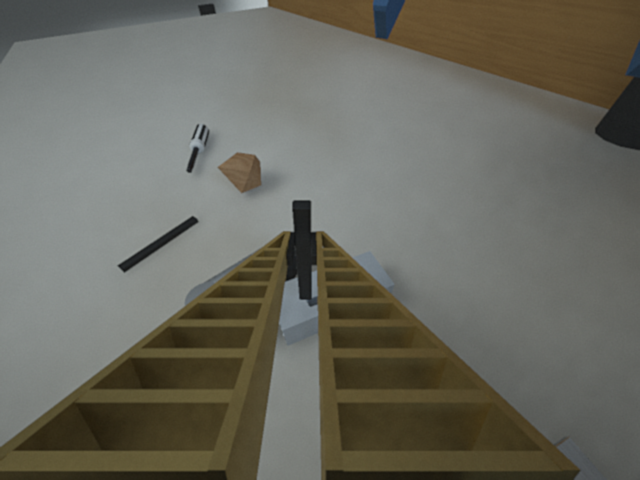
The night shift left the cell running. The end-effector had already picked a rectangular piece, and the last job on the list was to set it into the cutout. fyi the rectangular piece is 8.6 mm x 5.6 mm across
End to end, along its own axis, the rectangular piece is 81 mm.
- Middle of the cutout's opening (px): [314, 301]
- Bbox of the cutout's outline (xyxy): [306, 295, 321, 307]
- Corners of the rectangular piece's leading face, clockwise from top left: [299, 292], [312, 292], [312, 299], [299, 299]
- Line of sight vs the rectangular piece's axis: 29 degrees
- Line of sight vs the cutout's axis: 29 degrees
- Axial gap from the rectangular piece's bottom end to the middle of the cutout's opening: 8 mm
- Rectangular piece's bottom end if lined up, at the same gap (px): [313, 295]
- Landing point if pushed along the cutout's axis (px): [306, 302]
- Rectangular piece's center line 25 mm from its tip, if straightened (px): [303, 275]
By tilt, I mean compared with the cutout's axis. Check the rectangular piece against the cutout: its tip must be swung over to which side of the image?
Right
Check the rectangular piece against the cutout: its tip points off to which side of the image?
Left
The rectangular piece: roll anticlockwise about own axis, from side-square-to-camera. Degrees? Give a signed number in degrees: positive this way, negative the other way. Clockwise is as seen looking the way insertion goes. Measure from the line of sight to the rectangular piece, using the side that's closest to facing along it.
-3
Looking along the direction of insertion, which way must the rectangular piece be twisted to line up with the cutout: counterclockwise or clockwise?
counterclockwise
